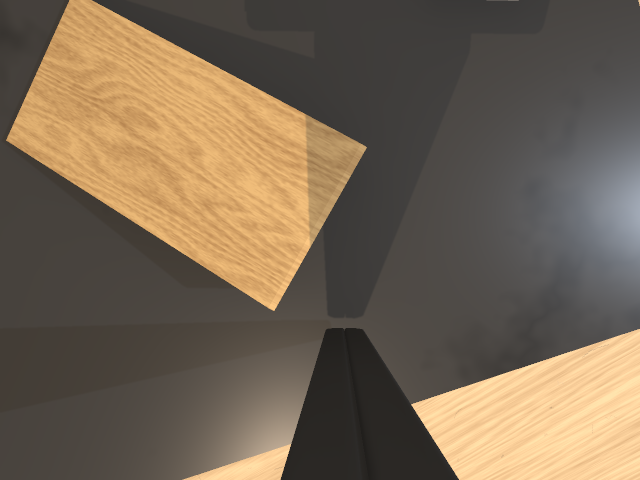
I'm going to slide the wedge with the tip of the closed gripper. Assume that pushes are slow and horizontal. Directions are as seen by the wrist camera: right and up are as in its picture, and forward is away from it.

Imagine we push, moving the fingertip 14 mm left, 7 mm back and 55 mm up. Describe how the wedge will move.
It slides, and turns counterclockwise by about 15° (seen from above).
